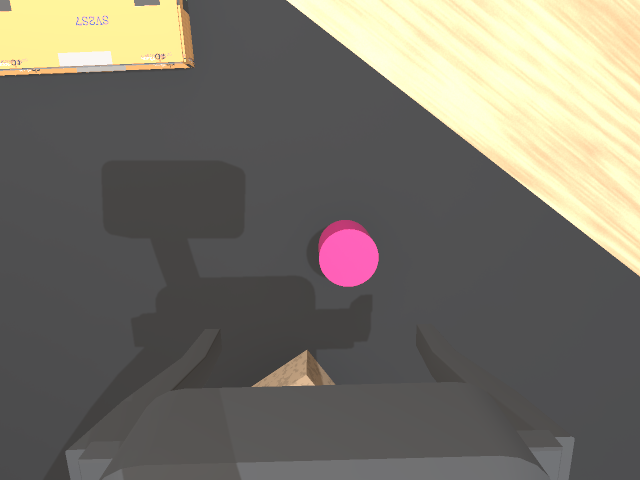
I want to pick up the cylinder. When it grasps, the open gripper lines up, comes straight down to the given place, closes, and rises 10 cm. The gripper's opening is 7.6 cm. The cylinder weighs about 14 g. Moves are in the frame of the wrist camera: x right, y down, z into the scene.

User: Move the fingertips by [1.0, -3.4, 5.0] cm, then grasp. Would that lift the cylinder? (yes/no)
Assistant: yes

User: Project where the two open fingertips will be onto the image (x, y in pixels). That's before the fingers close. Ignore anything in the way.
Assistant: [264, 250] and [410, 246]
